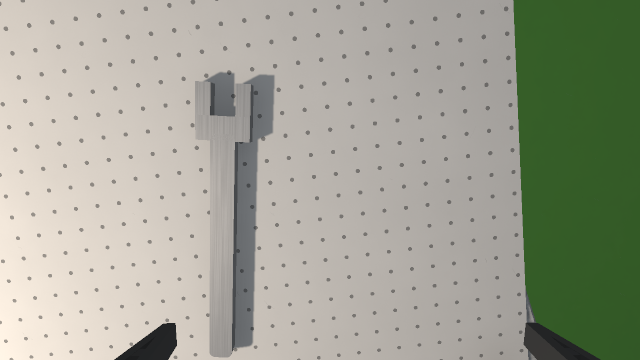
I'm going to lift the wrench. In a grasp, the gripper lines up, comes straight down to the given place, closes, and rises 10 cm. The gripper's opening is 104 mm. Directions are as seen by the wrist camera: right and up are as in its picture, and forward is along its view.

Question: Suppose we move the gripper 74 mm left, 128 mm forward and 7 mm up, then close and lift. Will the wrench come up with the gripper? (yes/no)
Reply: yes

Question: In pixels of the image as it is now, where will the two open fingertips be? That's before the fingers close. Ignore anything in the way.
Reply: (147, 237) and (301, 237)

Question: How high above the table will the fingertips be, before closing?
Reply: 5 mm

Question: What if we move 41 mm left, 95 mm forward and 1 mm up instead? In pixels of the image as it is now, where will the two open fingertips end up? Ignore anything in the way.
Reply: (175, 258) and (354, 258)

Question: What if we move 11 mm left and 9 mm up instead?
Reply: (140, 302) and (489, 302)
